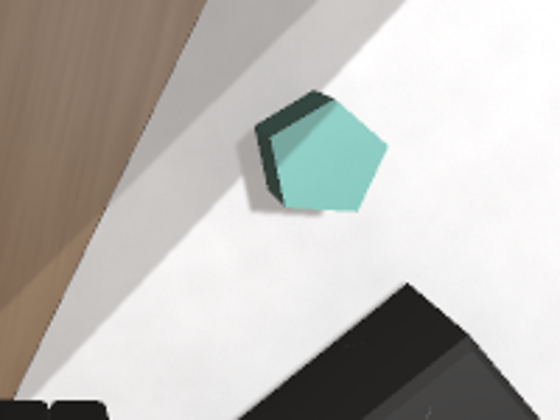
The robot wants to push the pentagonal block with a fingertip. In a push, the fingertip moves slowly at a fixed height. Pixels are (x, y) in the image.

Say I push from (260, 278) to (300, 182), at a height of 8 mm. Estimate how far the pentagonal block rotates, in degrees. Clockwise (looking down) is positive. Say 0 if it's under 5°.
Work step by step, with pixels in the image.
In the image, it goes mostly up.
The center of mass is at (316, 153).
The push's line passes through the center of mass.
Pushing up, through the center of mass, slides it with almost no turn.
Answer: 0
